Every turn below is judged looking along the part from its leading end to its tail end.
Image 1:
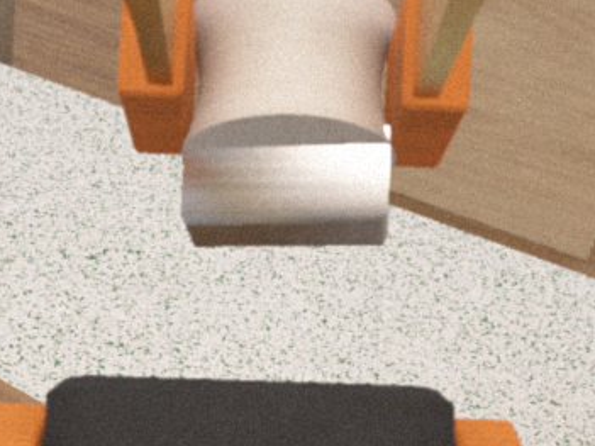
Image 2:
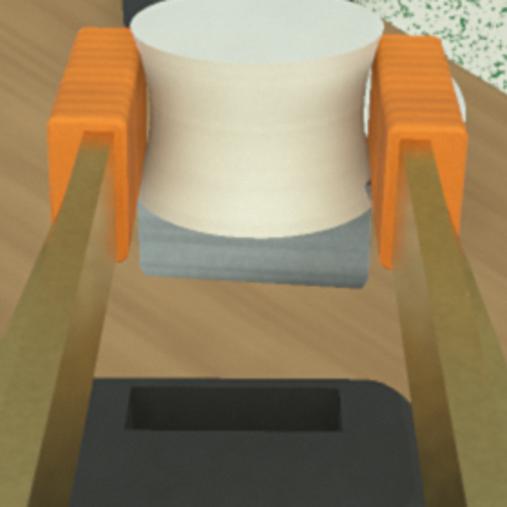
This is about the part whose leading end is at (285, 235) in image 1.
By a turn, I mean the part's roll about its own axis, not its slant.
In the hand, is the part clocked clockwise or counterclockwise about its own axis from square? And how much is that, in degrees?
Counterclockwise, 6 degrees
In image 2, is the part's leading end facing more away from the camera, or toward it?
Away
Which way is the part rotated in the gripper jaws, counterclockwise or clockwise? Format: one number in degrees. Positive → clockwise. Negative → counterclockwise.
-6
